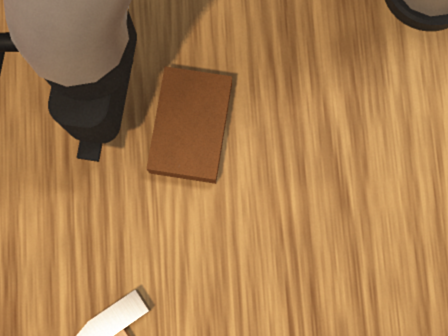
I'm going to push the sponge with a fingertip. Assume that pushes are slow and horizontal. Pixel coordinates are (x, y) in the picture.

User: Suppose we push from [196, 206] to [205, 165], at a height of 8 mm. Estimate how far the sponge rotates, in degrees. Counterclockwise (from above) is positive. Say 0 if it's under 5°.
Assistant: 7
